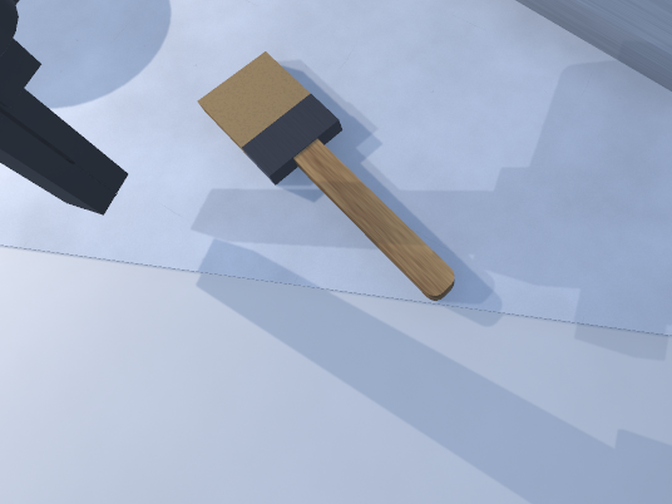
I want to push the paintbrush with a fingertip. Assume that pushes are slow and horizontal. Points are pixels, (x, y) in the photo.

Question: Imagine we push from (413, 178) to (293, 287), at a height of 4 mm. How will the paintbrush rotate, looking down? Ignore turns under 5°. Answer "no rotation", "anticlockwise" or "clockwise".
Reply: clockwise
